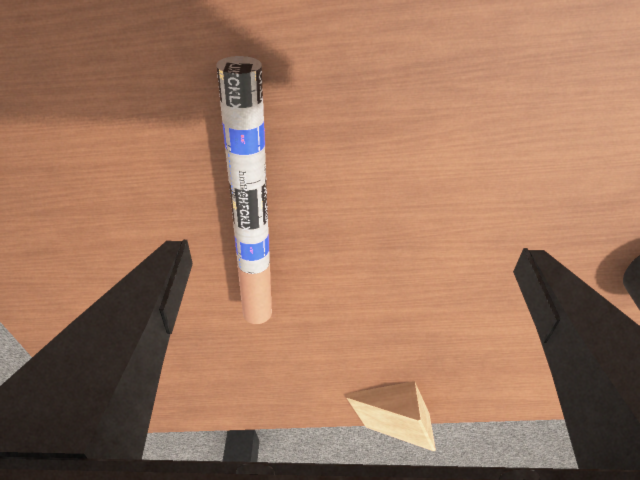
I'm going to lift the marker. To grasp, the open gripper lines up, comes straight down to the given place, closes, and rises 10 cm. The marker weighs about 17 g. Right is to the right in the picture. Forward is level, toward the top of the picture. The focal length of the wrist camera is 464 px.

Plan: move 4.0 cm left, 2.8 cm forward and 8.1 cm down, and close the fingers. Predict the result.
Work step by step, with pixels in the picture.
Open fingertips: (109, 28) and (353, 35)
Their height above the table: 0.6 cm
Way in: clear.
Between the pads: nothing. They close 0.6 cm to the side of it.
Answer: The fingers miss it, and close on air.
